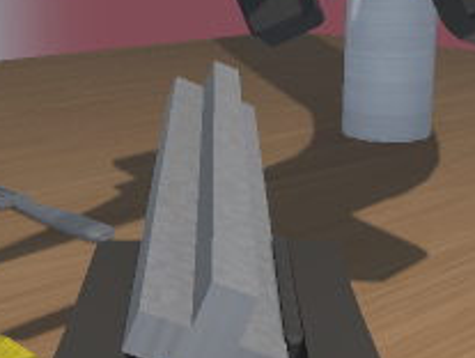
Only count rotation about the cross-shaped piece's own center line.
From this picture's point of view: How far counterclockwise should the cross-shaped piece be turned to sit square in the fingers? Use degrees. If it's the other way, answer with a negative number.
22.1

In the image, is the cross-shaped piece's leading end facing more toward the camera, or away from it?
Away

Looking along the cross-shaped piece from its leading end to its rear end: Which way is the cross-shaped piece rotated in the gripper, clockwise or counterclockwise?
Counterclockwise

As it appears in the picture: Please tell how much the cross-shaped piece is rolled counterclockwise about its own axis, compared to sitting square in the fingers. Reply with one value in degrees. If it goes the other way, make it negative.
-22.1

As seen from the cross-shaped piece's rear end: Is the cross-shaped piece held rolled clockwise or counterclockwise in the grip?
Clockwise
